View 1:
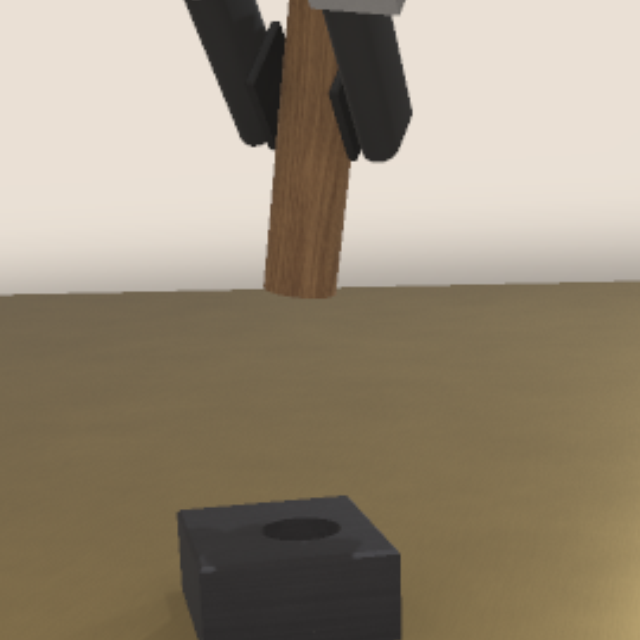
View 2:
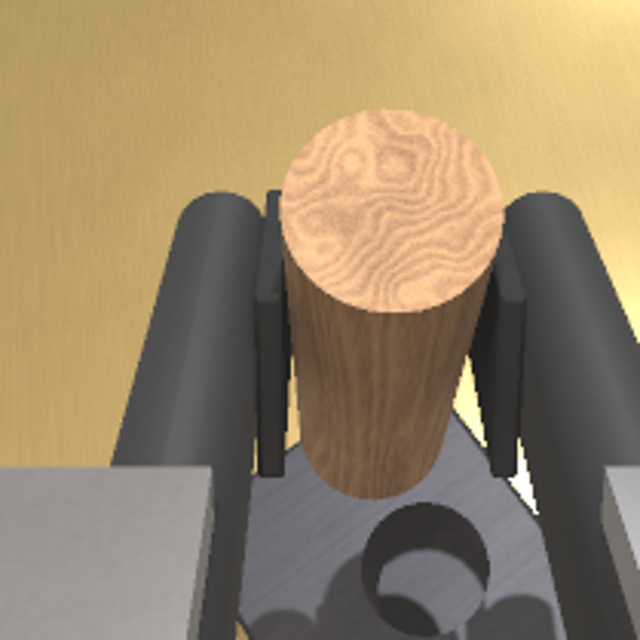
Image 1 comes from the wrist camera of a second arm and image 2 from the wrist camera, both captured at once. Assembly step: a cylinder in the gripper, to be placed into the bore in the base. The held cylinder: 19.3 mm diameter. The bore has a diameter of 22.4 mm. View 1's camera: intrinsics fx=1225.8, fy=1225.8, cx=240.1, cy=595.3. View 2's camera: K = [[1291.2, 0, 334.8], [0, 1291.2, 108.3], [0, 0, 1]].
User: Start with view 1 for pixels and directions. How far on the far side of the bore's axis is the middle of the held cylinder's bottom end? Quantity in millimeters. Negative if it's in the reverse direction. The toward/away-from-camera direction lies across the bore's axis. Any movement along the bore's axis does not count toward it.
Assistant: 4.8
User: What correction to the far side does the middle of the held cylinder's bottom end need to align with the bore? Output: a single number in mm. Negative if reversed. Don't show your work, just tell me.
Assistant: -4.8
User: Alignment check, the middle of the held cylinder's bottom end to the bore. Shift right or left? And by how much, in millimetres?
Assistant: 2.0 mm left
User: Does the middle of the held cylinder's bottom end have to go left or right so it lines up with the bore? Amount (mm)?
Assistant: 2.0 mm left
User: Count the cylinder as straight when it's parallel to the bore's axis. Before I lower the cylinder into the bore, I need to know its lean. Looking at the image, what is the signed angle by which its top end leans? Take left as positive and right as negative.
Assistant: -8°
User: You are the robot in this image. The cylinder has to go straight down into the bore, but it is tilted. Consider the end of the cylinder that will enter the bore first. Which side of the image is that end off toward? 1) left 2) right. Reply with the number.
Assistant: 1
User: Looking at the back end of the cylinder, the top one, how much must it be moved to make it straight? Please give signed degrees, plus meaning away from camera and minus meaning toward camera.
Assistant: +6°
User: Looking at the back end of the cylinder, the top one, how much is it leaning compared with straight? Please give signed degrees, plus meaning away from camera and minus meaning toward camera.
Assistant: -6°
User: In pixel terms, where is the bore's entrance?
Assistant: (300, 528)
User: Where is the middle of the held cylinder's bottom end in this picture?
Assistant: (299, 290)
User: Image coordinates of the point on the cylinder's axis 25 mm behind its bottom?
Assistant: (309, 192)
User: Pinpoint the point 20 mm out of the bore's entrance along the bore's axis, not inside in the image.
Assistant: (298, 458)
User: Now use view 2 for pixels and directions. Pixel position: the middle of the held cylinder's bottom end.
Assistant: (371, 426)
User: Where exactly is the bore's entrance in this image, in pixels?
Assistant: (424, 567)
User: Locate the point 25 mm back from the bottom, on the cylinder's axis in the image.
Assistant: (377, 368)
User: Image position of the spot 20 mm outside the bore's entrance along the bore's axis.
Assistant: (411, 541)
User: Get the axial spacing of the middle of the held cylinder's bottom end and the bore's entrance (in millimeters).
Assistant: 64.1
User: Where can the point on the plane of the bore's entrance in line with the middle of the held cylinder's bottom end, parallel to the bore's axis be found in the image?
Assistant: (423, 537)
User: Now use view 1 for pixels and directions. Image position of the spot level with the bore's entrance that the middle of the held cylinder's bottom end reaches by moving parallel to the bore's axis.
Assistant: (307, 523)
